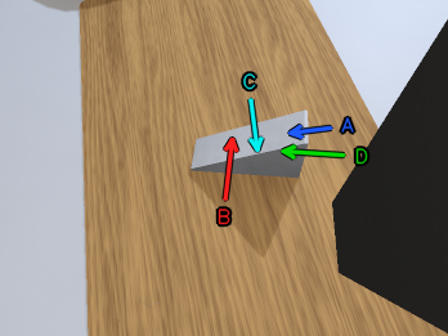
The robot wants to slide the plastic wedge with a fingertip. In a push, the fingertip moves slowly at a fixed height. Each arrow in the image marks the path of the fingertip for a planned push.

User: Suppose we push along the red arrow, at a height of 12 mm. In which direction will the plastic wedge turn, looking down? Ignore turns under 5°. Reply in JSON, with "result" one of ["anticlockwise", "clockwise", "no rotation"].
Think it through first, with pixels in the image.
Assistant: The push goes from (225, 198) to (232, 139).
In the image, it goes mostly up.
The center of mass is at (262, 148).
The push's line passes left of the center of mass.
Pushing up, left of the center of mass, turns it clockwise.
Answer: {"result": "clockwise"}
